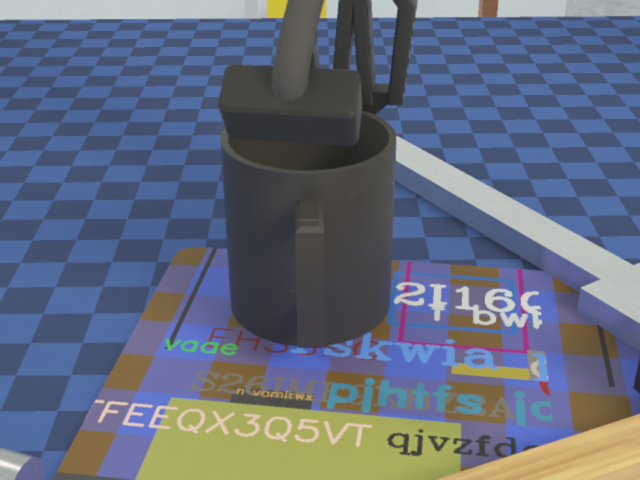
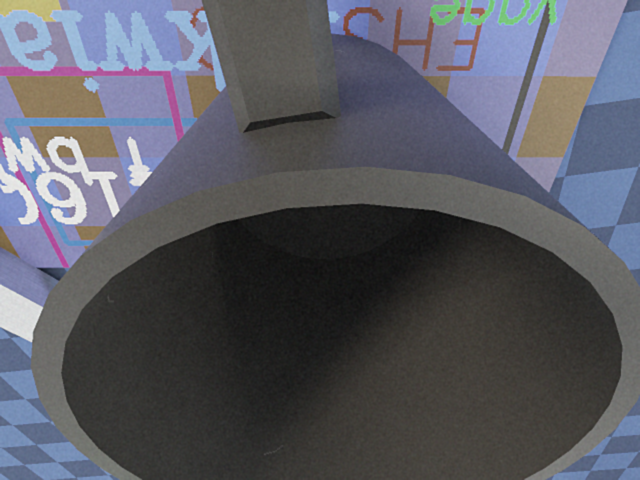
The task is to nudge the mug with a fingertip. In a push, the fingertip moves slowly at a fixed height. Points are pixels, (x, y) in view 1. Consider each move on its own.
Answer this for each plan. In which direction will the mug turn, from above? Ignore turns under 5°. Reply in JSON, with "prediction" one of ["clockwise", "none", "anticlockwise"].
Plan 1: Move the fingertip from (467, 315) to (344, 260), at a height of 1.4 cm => {"prediction": "anticlockwise"}
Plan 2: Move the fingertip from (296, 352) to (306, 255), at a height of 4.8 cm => {"prediction": "none"}
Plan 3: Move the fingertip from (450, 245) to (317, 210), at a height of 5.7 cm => {"prediction": "none"}
